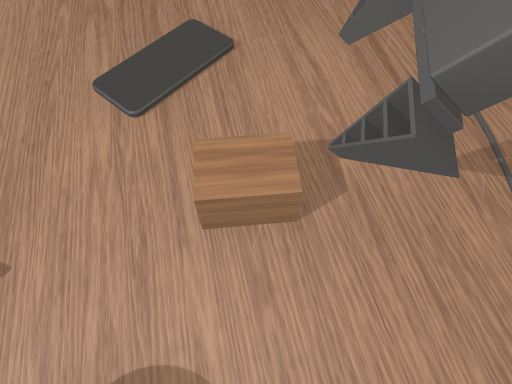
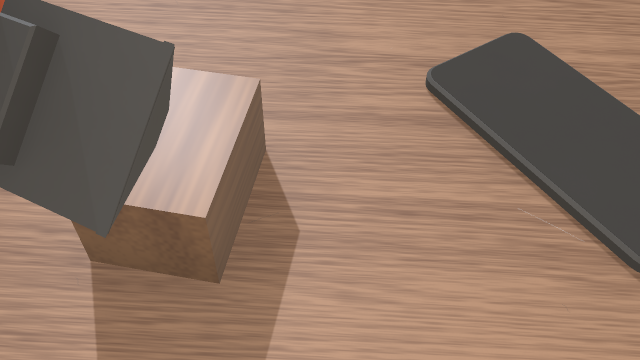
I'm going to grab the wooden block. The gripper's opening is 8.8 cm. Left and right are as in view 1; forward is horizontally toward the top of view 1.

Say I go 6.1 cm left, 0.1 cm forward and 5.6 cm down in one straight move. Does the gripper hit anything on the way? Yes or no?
No
